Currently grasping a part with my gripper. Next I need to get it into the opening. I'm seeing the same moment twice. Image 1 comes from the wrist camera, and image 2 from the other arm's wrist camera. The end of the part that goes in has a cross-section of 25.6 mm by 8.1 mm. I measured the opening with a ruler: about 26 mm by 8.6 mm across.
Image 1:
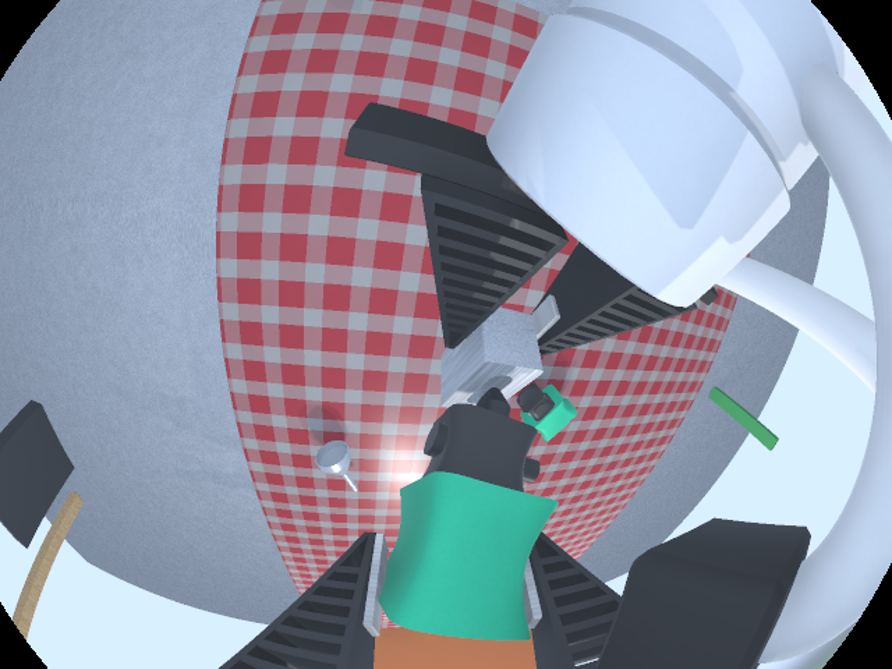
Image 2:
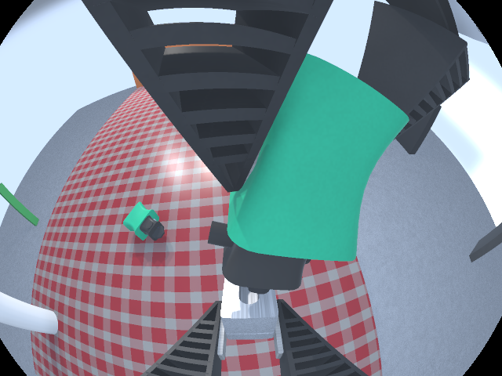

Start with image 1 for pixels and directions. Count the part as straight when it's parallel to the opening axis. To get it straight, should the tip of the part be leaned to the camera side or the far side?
Lean it 8° to the camera side.

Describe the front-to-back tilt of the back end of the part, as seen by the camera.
Leaning toward the camera

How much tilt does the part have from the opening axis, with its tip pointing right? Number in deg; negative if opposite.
14

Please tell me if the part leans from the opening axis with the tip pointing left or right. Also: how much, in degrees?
Right, 14°

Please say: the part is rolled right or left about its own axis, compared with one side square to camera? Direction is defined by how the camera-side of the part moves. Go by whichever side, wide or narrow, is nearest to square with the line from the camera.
Right

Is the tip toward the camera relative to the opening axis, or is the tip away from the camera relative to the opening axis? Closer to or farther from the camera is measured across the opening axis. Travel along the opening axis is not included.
Toward

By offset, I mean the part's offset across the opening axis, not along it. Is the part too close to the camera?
Yes.

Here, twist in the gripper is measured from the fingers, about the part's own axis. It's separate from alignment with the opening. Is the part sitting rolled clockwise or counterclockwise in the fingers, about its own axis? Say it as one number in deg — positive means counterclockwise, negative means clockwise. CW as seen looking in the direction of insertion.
-20
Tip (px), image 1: (490, 394)
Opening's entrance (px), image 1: (488, 391)
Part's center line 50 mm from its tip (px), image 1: (457, 538)
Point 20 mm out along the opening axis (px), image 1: (492, 444)
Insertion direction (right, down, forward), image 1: [0.00, -0.84, 0.54]
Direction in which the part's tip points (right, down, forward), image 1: [0.26, -0.77, 0.59]
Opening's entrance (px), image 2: (248, 281)
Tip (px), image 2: (251, 282)
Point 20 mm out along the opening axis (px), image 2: (247, 248)
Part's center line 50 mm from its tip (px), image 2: (293, 170)
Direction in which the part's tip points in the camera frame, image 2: [-0.25, 0.92, 0.32]
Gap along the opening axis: 2.8 mm
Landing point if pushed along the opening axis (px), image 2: (251, 286)
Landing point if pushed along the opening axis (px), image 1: (489, 387)

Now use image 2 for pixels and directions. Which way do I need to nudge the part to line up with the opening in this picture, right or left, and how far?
Left, 1.2 mm

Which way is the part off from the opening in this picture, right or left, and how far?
Right, 1.2 mm
